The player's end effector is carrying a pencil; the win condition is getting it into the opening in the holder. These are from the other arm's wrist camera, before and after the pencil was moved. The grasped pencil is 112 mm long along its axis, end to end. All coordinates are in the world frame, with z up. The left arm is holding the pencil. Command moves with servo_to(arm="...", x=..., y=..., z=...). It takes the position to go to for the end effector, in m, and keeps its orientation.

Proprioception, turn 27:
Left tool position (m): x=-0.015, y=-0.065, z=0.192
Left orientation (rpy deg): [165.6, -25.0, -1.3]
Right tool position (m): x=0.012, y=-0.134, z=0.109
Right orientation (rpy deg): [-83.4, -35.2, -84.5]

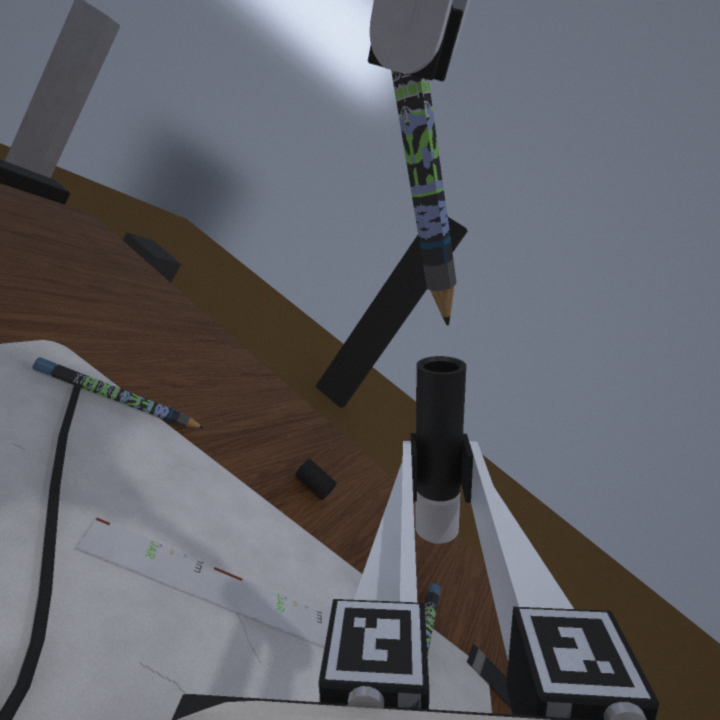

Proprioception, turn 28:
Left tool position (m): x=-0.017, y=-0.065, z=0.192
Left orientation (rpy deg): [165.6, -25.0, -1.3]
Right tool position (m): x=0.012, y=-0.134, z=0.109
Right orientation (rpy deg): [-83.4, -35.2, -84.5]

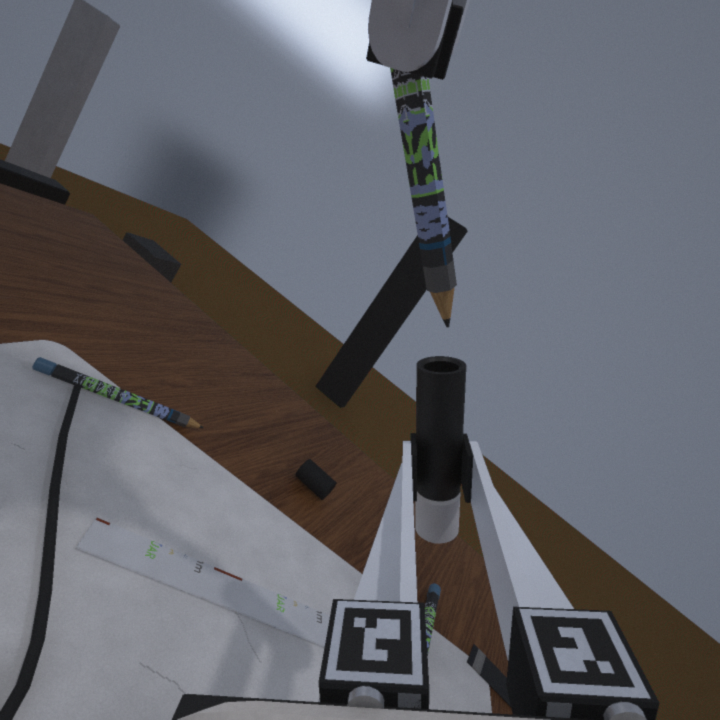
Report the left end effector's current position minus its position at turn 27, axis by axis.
x=-0.002, y=0.000, z=0.000
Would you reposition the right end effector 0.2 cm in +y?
servo_to(arm="right", x=0.012, y=-0.132, z=0.109)
